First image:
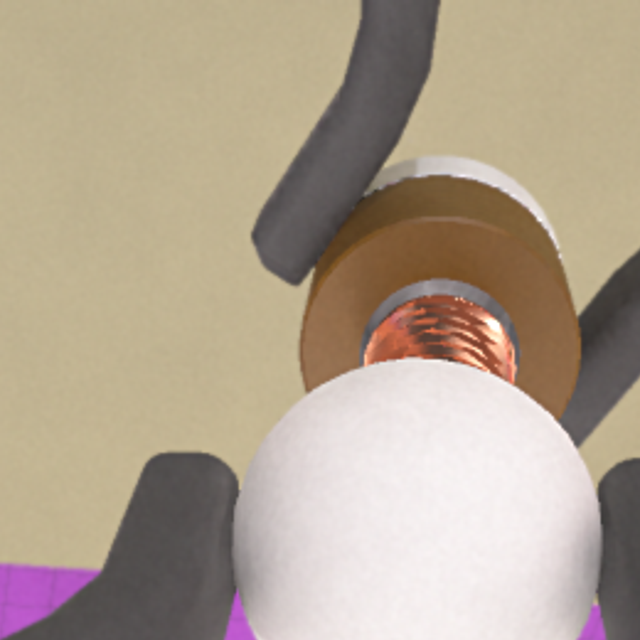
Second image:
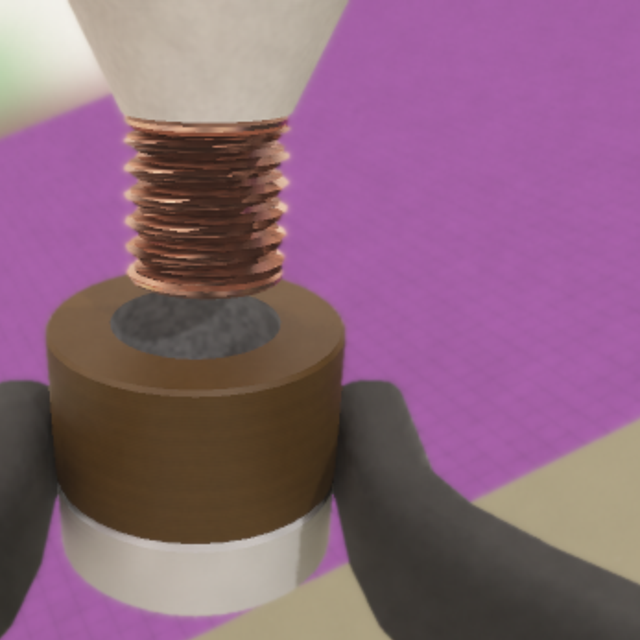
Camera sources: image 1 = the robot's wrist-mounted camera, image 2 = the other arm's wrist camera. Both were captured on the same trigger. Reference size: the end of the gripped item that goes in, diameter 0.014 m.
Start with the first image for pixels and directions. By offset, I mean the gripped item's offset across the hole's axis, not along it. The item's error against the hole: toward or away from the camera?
Toward
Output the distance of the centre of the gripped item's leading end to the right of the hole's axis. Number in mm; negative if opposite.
0
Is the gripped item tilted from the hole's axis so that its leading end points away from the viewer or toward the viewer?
Toward
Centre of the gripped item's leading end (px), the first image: (440, 360)
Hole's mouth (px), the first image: (439, 357)
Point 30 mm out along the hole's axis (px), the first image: (442, 500)
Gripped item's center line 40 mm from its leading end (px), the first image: (407, 620)
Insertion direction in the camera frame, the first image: [0.02, -0.51, 0.86]
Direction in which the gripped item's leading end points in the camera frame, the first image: [0.08, -0.59, 0.81]
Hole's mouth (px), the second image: (195, 321)
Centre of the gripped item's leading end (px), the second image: (205, 277)
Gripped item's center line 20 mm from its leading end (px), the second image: (207, 31)
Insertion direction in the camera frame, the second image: [0.00, 0.85, 0.52]
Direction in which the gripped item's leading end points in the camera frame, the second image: [0.00, 0.91, 0.42]
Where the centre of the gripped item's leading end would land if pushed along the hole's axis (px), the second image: (205, 327)
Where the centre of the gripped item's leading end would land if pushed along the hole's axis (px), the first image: (440, 342)
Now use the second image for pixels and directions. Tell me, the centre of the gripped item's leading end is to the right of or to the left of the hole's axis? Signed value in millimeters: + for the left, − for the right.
-1
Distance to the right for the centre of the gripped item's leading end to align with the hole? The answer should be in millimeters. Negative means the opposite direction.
-1
